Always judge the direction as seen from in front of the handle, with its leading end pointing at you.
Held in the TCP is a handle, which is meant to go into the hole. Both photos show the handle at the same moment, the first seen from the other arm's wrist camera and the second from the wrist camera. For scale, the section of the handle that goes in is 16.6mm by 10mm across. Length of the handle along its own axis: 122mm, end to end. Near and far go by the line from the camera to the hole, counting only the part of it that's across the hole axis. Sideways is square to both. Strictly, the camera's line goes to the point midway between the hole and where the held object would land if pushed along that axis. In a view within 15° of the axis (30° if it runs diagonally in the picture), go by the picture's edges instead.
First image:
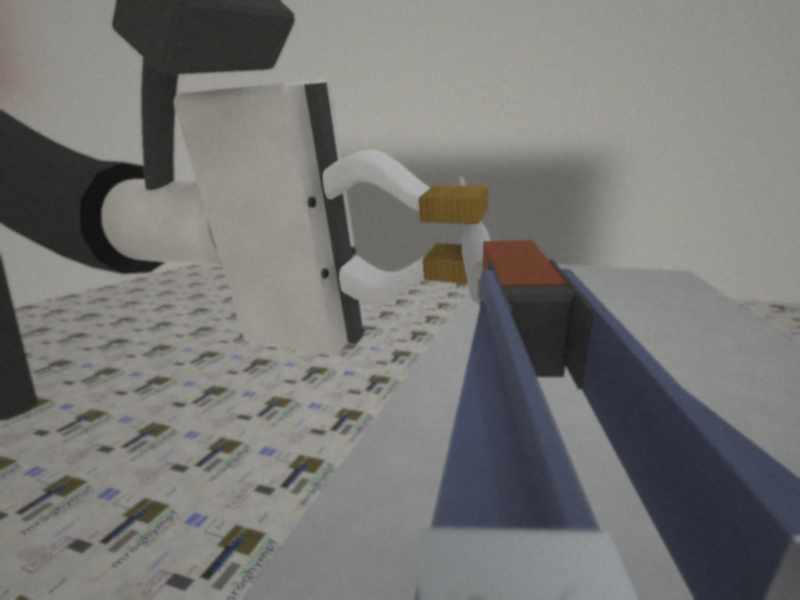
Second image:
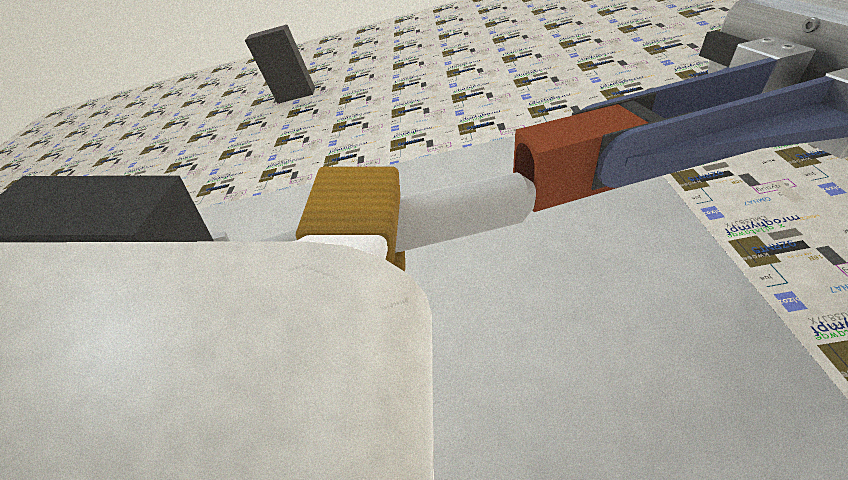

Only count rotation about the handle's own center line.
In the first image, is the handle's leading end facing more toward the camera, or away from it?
toward
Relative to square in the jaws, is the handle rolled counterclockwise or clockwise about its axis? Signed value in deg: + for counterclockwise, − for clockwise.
-2
